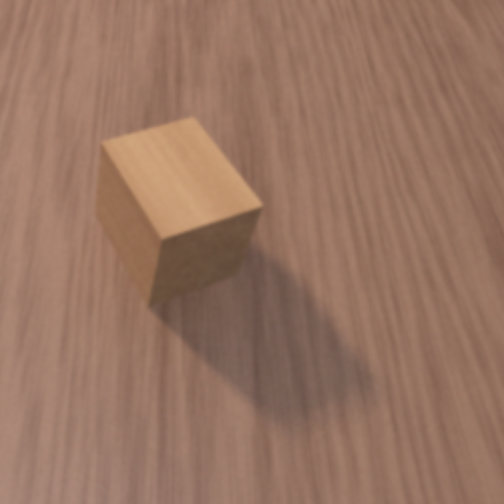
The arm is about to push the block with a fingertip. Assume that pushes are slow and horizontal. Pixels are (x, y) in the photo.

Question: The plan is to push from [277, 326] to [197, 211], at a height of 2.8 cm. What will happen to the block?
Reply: It slides along with almost no turn.
